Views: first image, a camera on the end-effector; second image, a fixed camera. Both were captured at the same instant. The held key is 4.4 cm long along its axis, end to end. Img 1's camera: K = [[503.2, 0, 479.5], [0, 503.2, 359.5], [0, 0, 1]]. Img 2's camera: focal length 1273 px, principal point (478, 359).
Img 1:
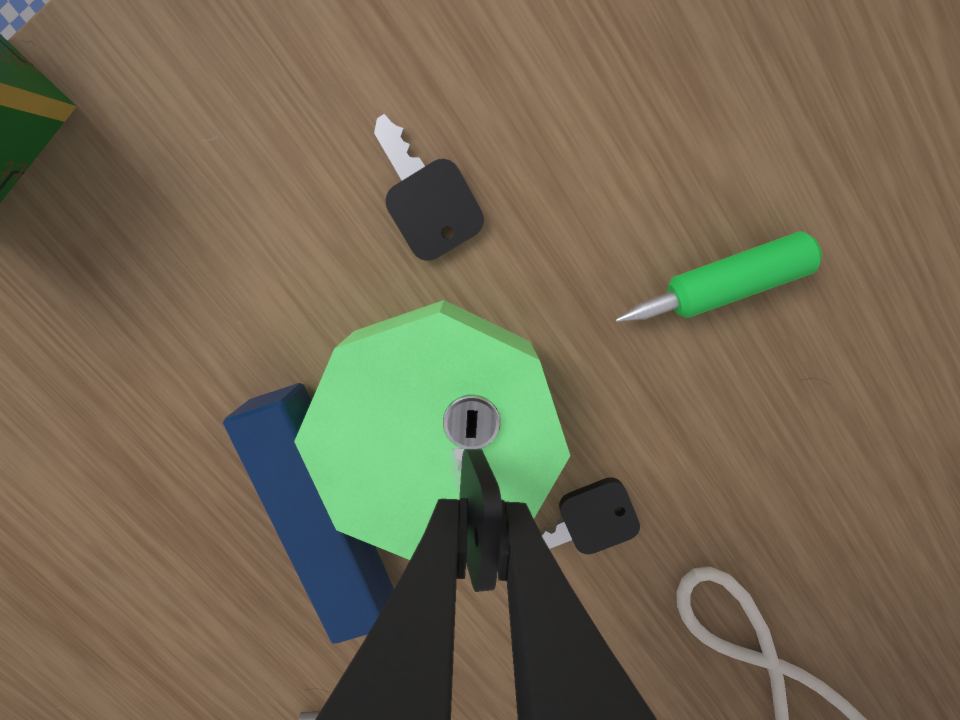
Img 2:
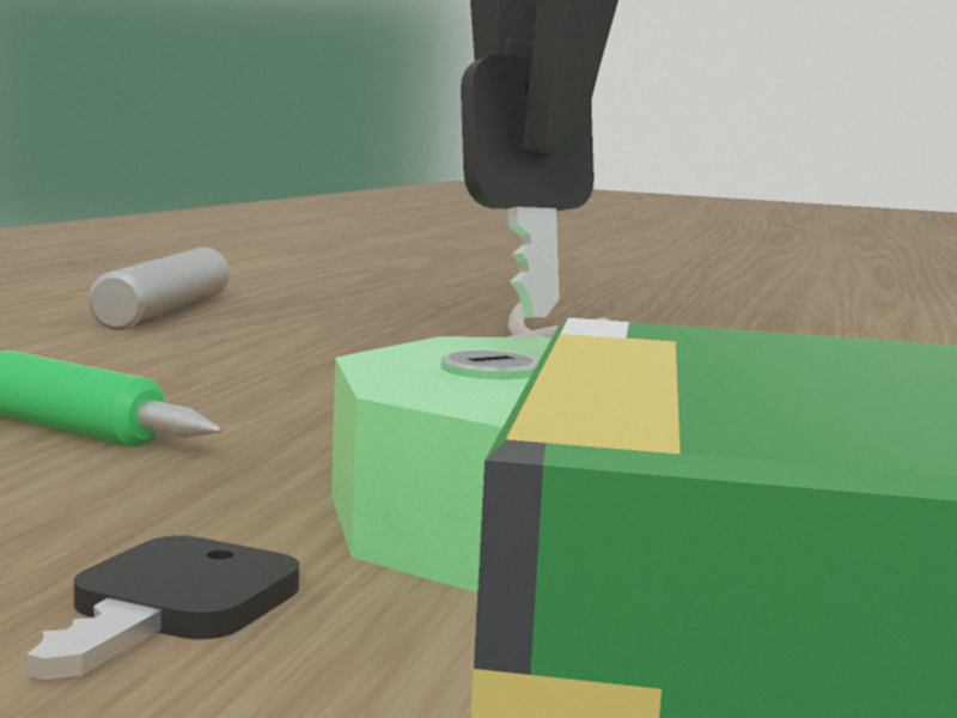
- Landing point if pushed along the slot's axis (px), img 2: (532, 361)
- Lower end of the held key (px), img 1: (455, 452)
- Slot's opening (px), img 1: (471, 424)
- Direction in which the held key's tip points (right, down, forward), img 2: [0.03, 1.00, 0.01]
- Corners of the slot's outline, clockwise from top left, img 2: (464, 358), (506, 355), (517, 358), (475, 362)
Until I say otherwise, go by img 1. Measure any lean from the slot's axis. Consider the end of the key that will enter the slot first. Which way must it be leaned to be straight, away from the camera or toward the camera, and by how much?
Away from the camera, 2°
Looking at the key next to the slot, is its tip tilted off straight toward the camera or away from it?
Its tip is tilted off toward the camera.
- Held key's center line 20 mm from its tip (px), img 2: (531, 200)
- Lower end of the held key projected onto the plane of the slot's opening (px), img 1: (456, 441)
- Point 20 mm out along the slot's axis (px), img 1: (471, 453)
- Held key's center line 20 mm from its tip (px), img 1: (468, 489)
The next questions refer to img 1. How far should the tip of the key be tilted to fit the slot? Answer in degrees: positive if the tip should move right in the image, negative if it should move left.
+11°
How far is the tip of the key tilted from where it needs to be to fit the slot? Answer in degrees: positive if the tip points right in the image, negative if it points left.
-11°
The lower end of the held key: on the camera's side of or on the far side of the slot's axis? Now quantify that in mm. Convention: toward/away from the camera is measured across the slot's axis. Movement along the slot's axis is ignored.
5.7 mm to the far side
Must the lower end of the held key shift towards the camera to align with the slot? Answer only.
Yes
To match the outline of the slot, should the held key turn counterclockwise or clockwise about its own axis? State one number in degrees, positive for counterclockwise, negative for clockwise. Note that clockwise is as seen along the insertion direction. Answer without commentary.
0
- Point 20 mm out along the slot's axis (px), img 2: (497, 243)
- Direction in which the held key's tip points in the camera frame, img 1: [-0.21, -0.29, 0.93]
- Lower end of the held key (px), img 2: (535, 317)
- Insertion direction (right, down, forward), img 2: [-0.05, 0.98, 0.18]
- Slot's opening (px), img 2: (491, 358)
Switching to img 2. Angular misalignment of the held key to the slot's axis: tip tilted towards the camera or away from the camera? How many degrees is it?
10 deg towards
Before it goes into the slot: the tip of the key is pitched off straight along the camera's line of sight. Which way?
Toward the lens
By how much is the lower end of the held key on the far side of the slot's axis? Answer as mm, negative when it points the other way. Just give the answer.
0.0
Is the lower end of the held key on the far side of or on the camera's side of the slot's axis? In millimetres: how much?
0.0 mm
